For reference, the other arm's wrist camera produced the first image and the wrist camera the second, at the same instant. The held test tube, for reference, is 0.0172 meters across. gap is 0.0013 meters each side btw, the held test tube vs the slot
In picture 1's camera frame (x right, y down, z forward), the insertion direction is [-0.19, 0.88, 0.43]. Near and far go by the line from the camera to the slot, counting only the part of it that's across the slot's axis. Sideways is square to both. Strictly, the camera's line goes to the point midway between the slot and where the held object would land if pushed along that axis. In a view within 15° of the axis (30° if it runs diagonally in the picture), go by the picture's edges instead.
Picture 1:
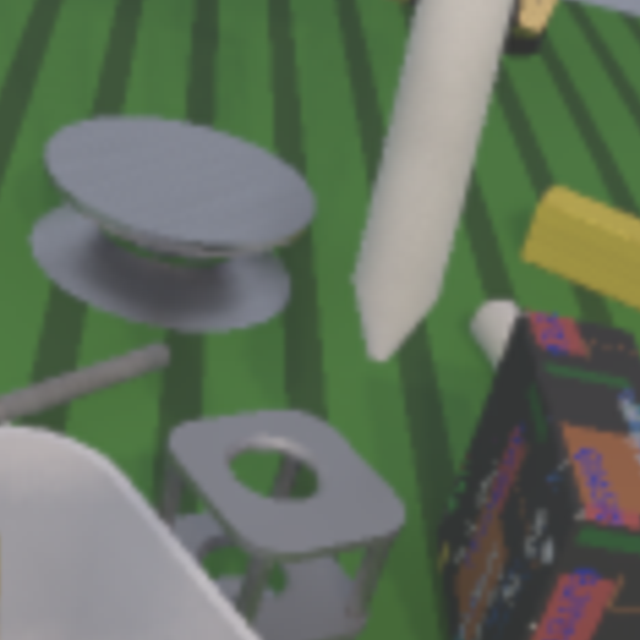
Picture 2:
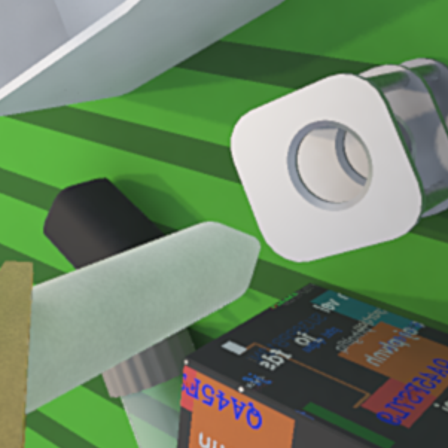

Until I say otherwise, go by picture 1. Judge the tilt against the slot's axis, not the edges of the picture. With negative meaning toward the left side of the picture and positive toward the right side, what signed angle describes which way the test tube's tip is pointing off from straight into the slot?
+3°
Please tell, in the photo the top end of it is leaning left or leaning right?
left
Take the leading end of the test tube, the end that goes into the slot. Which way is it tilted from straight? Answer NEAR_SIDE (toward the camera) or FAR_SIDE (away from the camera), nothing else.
NEAR_SIDE
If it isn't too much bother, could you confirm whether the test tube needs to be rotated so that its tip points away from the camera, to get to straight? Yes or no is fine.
Yes
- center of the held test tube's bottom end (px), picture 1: x=378, y=355
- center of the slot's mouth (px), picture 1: x=277, y=468
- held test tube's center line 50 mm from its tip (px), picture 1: x=435, y=125
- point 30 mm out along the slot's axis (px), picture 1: x=312, y=349
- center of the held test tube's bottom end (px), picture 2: x=251, y=245
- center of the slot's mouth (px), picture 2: x=328, y=165
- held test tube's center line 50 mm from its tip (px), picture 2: x=112, y=309
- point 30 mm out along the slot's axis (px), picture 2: x=265, y=189
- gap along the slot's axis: 32.1 mm
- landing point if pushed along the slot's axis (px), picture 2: x=318, y=214
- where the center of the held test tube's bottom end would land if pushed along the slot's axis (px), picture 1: x=337, y=481
